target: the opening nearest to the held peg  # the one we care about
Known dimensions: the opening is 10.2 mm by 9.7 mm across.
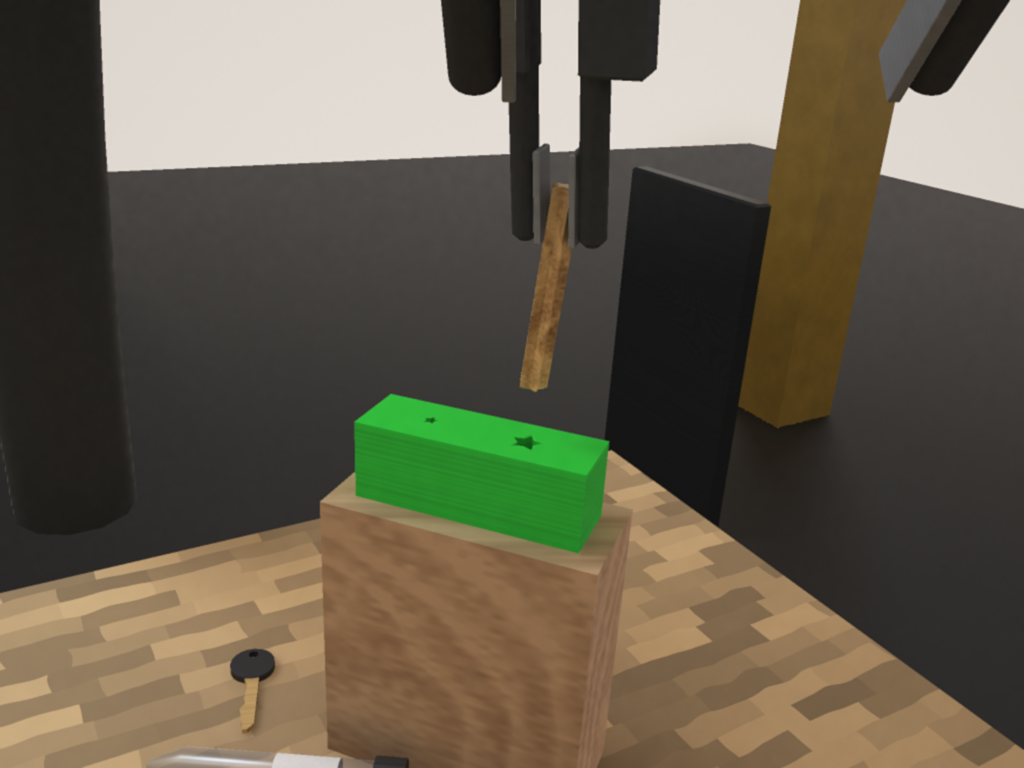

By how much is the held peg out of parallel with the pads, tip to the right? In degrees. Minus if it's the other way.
-8

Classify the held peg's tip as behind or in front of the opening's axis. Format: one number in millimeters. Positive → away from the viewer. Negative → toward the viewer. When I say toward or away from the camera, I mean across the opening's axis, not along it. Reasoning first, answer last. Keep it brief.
Tip at (531, 386), opening at (526, 441)
Gap along the axis ≈ 18.0 mm
Pushed straight in, it lands at (528, 436)
Its miss has a component of 4.8 px away from the viewer
Scale that way ≈ 1.38 px/mm
Offset = 4.8 / 1.38 = 3.5 mm
Answer: 3.5
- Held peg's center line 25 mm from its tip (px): (544, 314)
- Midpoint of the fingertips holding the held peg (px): (559, 241)
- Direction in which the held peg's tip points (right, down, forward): [-0.14, 0.89, 0.43]
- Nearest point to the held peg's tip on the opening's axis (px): (529, 391)
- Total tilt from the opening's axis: 6°
